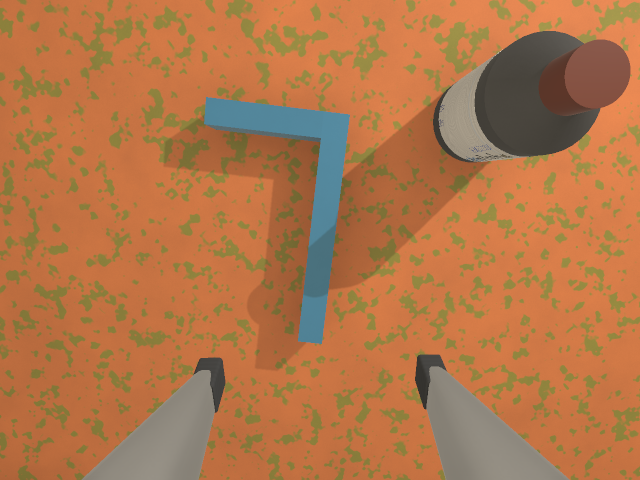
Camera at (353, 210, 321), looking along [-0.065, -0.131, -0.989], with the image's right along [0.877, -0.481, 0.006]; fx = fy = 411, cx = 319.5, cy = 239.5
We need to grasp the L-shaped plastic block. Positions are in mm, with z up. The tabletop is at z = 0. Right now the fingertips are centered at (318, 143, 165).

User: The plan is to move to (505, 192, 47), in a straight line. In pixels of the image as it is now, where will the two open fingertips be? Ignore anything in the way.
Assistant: (478, 90) and (598, 88)

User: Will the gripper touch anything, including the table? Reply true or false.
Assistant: true

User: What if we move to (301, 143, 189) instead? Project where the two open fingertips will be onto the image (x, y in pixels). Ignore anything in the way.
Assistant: (166, 425) and (388, 421)

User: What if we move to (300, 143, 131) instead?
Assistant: (208, 355) and (367, 353)

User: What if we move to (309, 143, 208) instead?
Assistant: (167, 451) and (425, 447)

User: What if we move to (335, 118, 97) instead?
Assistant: (300, 338) and (435, 336)

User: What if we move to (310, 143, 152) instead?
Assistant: (215, 366) and (392, 363)

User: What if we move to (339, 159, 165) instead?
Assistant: (250, 312) and (446, 309)

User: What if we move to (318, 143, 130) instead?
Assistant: (240, 338) and (399, 335)

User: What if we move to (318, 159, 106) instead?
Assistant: (234, 297) and (377, 295)
